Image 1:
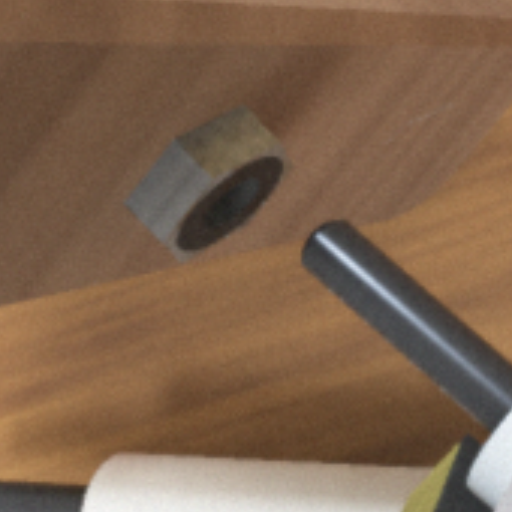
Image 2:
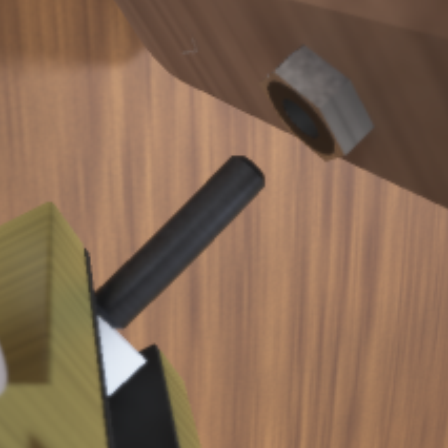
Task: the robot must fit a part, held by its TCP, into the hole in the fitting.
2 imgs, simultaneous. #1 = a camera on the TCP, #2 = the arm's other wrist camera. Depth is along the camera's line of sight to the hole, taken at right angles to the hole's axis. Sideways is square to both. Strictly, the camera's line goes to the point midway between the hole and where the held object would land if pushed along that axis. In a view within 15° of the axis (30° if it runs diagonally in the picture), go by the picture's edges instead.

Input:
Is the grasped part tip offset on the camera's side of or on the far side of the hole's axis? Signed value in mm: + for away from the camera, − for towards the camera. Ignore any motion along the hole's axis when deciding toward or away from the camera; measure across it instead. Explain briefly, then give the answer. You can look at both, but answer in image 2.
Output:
Image 2: leading end at [252, 166], hole at [300, 118]
Image 1: leading end at [318, 237], hole at [230, 203]
Let g be the gap along the axis, d the offset away from image 2's camera, and s the offset downward in image 2
s ≈ 0.3 mm
In image 2 it looks 5.8 mm out along the axis: 0.95 g + 0.3 d = 5.8
In image 1 it looks 2.4 mm across the axis (right is positive): 0.88 d + 0.47 s = 2.4
Solving: g = 5.3 mm, d = 2.6 mm
=> 2.6
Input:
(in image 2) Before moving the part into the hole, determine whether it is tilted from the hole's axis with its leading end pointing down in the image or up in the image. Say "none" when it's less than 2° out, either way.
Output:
up
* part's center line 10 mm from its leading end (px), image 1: [432, 337]
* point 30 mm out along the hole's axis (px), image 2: [17, 350]
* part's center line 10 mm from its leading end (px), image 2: [170, 250]
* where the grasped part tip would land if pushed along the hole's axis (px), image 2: [296, 126]
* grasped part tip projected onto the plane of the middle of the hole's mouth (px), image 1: [263, 181]
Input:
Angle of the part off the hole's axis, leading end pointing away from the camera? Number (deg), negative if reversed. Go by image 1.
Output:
4
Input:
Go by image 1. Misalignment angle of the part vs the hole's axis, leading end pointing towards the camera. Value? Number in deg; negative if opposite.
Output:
-4
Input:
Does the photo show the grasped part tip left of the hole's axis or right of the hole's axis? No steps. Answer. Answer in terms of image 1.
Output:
right
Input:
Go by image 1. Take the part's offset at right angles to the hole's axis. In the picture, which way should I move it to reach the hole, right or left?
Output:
left
